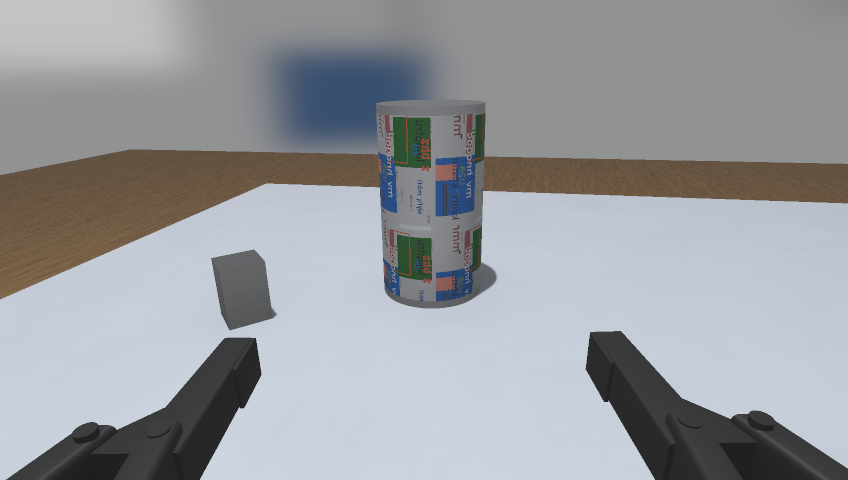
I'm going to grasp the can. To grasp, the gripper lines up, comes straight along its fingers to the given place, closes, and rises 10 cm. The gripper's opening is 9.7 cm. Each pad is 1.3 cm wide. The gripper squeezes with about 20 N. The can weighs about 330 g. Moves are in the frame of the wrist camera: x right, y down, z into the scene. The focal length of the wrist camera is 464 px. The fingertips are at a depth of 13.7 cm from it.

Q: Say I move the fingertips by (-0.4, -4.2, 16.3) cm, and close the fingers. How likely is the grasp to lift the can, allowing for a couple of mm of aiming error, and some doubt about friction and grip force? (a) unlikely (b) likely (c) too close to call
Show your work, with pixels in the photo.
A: Open fingertips: (341, 228) and (491, 225)
Their height above the table: 4.5 cm
Way in: clear.
The fingers overlap it by 2.6 cm from their tips.
Width at the pads: 6.3 cm
Once gripped, the pads press on it about 15° from head-on.
Weight: about 330 g
Center of mass: (431, 200)
The pads can hold that.
Answer: b

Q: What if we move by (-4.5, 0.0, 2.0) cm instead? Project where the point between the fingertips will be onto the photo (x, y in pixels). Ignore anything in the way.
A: (291, 339)

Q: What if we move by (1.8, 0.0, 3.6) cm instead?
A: (472, 329)

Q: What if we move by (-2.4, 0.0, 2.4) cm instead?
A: (355, 336)

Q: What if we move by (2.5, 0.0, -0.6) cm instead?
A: (510, 358)
